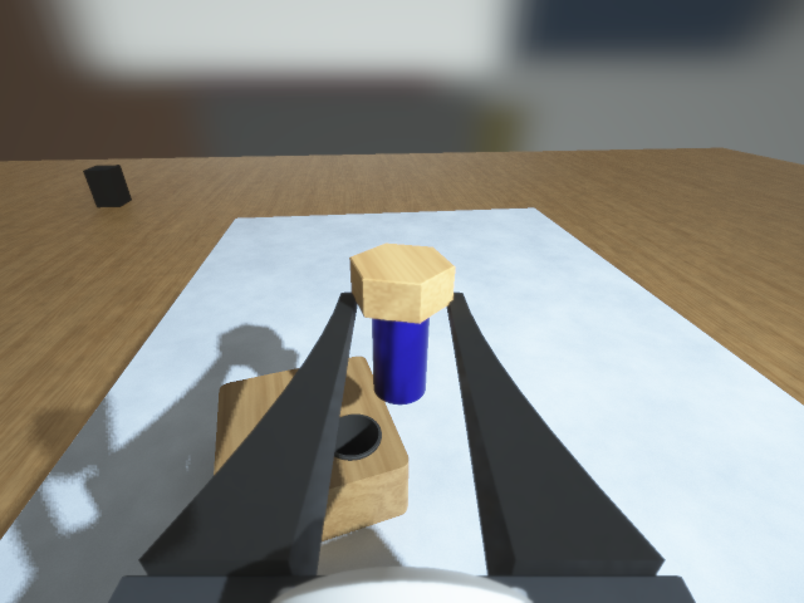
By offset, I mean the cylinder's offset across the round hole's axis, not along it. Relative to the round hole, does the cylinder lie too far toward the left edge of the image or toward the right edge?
It lies too far toward the right edge.
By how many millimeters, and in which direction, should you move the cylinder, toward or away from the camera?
7 mm away from the camera
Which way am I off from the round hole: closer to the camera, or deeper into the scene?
Closer to the camera.
